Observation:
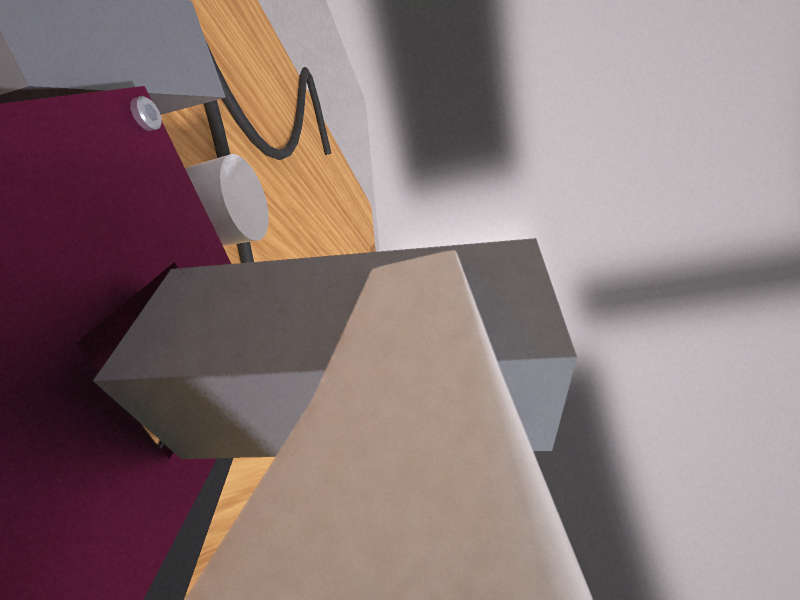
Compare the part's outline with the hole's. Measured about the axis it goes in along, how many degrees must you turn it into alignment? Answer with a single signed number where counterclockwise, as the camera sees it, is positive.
-12 degrees
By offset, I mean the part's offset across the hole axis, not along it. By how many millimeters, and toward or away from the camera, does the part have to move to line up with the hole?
3.0 mm away from the camera.
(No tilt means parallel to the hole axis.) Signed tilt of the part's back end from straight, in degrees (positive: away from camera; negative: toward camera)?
+3°
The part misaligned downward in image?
Yes
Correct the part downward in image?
No
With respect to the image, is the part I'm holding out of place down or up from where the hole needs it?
down
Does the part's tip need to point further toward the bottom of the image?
Yes
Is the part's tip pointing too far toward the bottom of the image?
No
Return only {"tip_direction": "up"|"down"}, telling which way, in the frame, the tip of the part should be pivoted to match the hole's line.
{"tip_direction": "down"}
